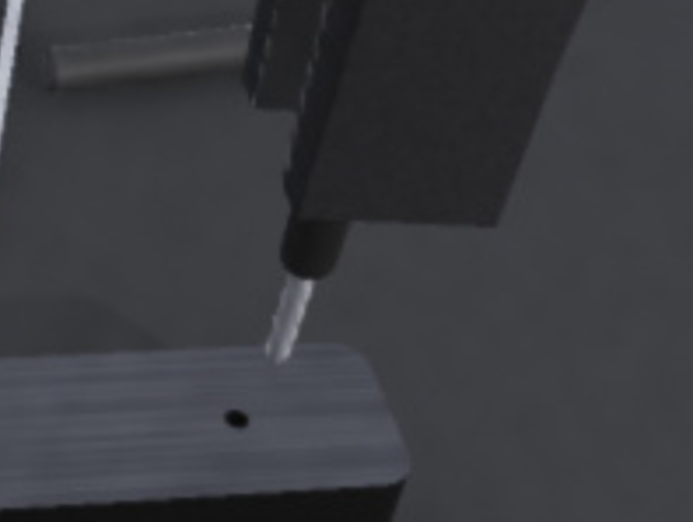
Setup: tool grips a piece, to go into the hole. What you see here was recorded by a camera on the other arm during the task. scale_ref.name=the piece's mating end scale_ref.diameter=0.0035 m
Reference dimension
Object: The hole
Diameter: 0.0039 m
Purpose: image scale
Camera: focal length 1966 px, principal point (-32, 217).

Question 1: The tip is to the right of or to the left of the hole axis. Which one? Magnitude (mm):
right, 3.1 mm
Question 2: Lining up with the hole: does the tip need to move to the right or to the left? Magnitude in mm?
left, 3.1 mm
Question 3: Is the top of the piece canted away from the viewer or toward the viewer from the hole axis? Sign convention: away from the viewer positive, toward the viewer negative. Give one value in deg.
-20
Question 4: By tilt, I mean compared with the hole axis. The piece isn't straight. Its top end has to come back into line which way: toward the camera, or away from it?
away
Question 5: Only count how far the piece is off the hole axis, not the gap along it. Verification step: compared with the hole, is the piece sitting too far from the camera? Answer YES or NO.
YES
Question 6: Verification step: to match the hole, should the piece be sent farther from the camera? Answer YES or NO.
NO
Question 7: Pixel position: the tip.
(273, 364)
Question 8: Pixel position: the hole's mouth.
(236, 419)
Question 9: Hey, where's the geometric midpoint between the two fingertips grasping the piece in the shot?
(363, 148)
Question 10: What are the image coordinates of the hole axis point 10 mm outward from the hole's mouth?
(249, 372)
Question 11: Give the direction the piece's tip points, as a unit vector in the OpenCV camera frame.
[-0.01, 0.50, 0.86]
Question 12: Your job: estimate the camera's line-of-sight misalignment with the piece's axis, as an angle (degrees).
28°
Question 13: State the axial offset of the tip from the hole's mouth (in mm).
11.0 mm
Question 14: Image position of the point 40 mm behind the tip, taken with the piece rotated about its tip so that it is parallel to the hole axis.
(330, 154)
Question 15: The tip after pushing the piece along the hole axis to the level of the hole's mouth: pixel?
(259, 416)
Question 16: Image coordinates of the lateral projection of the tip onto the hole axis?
(250, 367)
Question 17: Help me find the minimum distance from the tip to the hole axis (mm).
3.6 mm
